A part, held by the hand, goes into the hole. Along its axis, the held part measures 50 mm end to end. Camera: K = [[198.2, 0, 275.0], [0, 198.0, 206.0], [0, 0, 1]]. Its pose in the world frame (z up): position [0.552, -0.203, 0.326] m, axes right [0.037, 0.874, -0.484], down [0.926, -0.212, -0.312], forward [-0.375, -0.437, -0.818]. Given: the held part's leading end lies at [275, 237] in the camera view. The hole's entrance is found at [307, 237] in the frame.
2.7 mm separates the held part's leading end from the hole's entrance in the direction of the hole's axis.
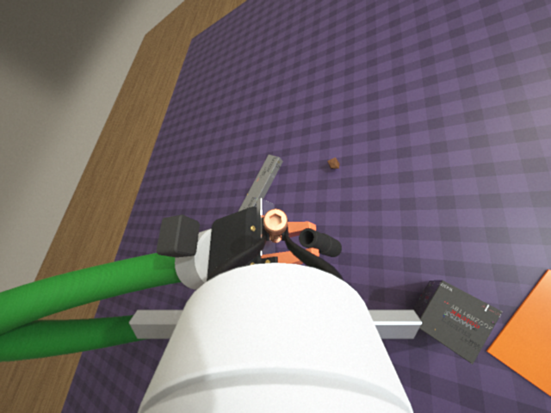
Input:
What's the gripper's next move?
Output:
Swing the part's tail end 13 deg down in the image and 31 deg away from the camera, pivoting on its tip. Move the part 8.9 mm up in the image and 27.5 mm toward the camera. Then push it straight in.
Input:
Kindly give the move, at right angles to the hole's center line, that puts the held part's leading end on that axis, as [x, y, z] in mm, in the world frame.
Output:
[4.2, 28.5, 2.4]
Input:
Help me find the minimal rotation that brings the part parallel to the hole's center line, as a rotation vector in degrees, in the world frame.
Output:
[34, -1, 0]
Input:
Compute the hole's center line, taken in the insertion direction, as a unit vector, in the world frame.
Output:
[0.01, 0.08, -1.00]
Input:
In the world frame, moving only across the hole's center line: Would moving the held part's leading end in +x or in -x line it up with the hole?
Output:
+x
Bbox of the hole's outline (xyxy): [301, 230, 314, 244]
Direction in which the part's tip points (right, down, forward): [0.00, 0.37, 0.93]
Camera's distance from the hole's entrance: 16.1 cm
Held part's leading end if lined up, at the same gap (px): [306, 236]
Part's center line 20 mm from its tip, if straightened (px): [261, 232]
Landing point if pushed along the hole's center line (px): [277, 238]
